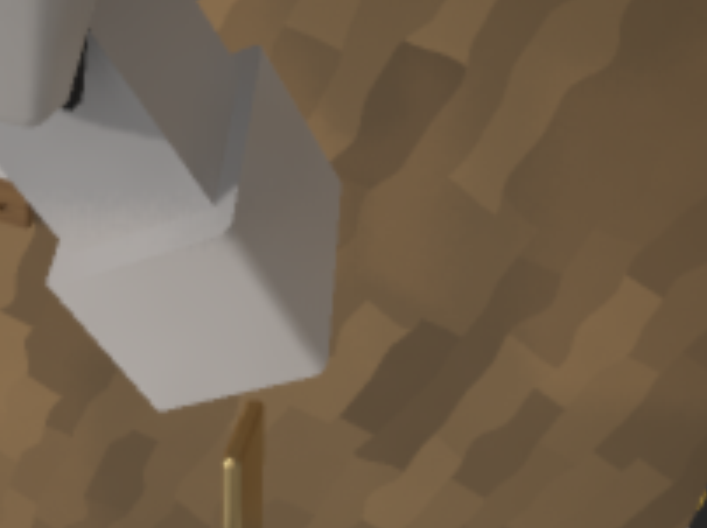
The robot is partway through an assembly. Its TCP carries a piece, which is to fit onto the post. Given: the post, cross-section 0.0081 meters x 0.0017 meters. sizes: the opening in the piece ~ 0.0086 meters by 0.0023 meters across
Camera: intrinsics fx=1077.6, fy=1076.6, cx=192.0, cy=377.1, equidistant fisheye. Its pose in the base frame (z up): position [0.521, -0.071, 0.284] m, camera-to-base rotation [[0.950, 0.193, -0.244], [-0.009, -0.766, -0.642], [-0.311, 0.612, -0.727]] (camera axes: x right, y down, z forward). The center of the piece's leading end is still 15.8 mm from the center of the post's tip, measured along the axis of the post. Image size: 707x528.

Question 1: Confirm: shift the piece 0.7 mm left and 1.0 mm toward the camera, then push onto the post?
Not yet. That move goes the wrong way. Tilt the piece's tail end 27° right and 4° away from the camera, pivoting on its leading end. Roll it 8° clockwise, as seen from its tail end. Move the piece 0.7 mm left and 1.0 mm away from the camera. Then slide it straight on.

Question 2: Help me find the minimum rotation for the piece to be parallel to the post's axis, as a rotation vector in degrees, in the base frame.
[-11, 2, -25]

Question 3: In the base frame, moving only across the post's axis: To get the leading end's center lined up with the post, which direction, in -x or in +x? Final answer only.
-x

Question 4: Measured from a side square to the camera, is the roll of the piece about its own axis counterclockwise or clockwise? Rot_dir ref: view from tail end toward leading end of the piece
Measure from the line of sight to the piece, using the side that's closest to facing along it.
Clockwise
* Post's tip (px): (243, 429)
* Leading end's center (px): (253, 291)
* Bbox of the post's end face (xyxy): [228, 400, 258, 459]
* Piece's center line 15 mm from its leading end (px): (148, 143)
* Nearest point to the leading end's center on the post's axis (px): (244, 282)
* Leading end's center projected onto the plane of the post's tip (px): (252, 438)
